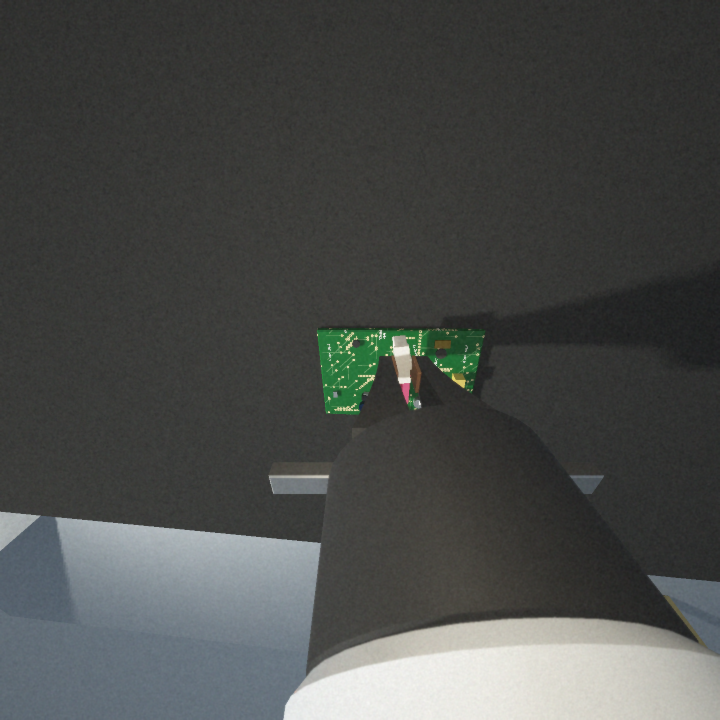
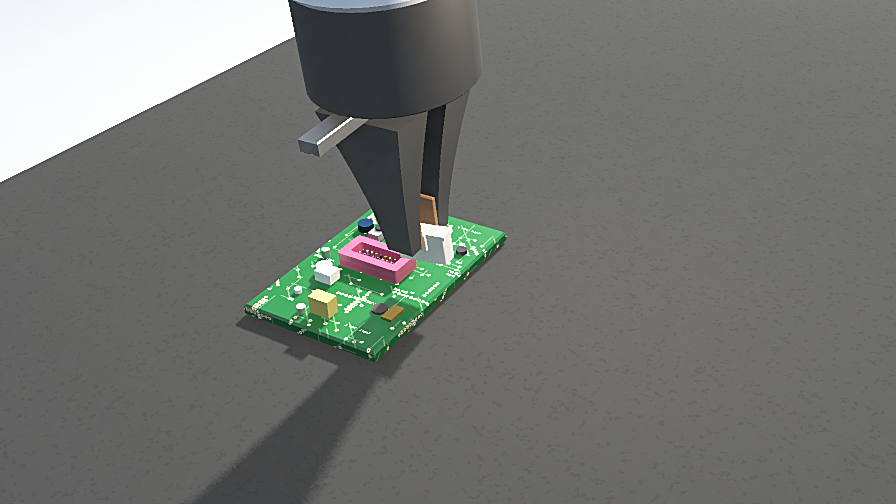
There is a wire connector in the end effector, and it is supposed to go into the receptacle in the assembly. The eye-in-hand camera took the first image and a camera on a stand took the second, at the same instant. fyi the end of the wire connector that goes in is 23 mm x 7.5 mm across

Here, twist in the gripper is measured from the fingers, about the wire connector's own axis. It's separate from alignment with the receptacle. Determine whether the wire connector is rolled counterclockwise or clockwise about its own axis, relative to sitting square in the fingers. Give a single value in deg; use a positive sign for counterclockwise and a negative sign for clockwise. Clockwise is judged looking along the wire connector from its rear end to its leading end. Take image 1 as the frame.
7
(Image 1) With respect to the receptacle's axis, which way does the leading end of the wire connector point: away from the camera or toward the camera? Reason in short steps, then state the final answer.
If it were straight, the wire connector would be seen about 27° from end-on
It's seen about 32° from end-on
Its rear end leans 32 - 27 = 5° away from the camera, so its leading end points toward the camera
=> toward
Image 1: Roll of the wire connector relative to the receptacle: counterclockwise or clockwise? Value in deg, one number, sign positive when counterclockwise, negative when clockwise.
6
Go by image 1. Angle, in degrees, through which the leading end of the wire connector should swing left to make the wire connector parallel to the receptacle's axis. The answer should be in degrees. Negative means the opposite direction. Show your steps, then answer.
Leading end at (399, 352)
10 mm back along its center line: (401, 361)
If it were straight, that would be at (400, 360)
The difference has a component of 0.8 px right
At about 1.77 px/mm, that's 0.8 / 1.77 = 0.5 mm
Its rear end leans asin(0.5 / 10) = 3° that way, so its leading end points left
=> -3
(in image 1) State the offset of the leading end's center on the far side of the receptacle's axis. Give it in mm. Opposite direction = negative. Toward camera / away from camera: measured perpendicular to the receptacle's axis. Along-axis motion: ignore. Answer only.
-27.3
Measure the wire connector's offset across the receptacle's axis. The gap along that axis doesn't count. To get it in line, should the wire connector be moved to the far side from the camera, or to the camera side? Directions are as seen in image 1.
To the far side from the camera, 27.3 mm.
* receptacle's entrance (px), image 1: (397, 384)
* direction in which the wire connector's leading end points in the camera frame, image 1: [0.02, -0.54, 0.84]
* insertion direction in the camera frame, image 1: [0.08, -0.47, 0.88]
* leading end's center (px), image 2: (427, 257)
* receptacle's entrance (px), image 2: (376, 252)
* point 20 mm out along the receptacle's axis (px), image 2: (373, 214)
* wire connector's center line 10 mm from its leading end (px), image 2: (423, 237)
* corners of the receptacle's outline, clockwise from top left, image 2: (350, 250), (361, 241), (404, 255), (393, 264)
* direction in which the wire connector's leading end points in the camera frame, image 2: [0.14, 0.83, 0.54]
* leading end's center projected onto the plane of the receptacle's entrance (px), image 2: (428, 269)
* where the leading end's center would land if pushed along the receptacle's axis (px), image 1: (399, 347)
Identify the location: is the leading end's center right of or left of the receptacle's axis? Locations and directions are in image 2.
right
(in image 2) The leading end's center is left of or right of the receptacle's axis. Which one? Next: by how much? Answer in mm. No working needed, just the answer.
right, 22.0 mm
